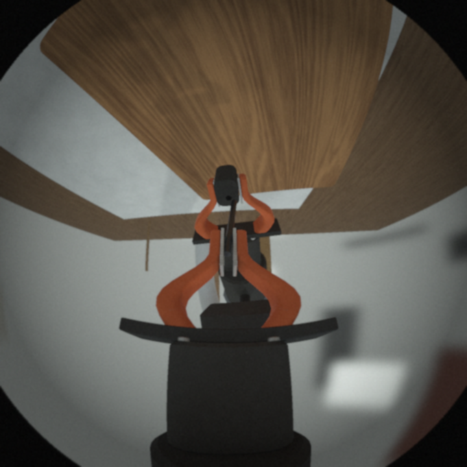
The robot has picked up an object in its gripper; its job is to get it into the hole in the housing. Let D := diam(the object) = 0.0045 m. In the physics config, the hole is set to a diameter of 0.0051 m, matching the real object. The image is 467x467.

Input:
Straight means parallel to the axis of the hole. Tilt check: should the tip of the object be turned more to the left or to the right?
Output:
left
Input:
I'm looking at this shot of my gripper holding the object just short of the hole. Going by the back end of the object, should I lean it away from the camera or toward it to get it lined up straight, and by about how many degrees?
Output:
Away from the camera, 8°
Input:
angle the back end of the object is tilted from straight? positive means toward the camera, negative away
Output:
+8°
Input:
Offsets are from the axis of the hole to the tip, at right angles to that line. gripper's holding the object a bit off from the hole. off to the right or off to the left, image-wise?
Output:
to the right
